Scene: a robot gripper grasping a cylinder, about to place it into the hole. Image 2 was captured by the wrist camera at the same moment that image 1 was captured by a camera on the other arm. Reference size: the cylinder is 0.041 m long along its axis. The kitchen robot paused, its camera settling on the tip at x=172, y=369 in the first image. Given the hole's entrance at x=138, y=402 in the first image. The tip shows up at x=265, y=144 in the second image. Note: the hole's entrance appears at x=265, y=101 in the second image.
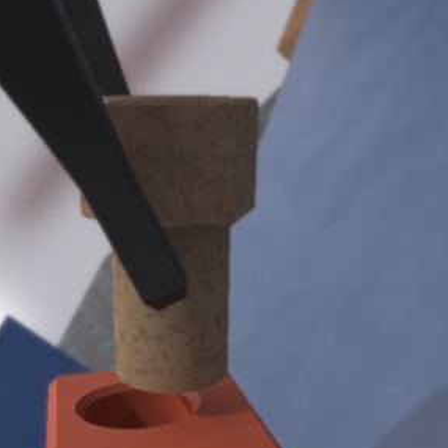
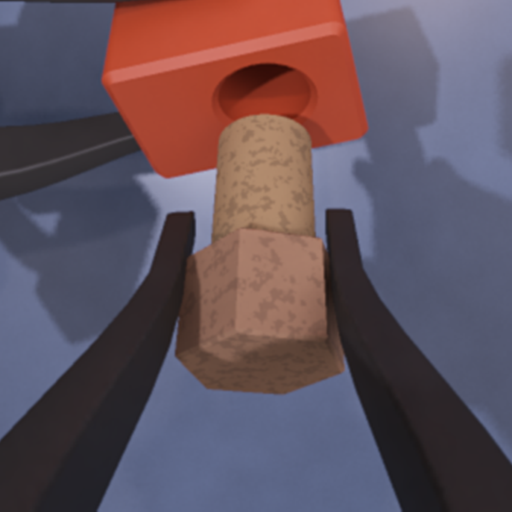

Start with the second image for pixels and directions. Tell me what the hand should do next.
Tilt the cylinder's rear end 4° right and 2° to the near side, pivoting on its tip. Shift the cylinder 0.6 mm right and 5.8 mm to the near side. Then push it straight in.
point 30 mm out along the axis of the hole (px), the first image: x=127, y=217
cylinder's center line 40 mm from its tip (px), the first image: x=169, y=106
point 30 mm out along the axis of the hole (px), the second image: x=275, y=238
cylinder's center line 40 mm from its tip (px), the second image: x=262, y=359
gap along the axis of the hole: 5.8 mm
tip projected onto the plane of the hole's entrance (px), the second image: x=263, y=121
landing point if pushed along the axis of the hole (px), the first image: x=173, y=403
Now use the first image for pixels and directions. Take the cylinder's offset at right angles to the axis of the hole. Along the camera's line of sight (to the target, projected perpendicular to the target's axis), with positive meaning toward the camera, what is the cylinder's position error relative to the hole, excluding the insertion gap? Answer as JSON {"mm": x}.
{"mm": 1.1}
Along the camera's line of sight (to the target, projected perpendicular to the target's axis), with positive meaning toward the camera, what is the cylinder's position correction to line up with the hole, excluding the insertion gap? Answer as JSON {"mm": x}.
{"mm": -1.1}
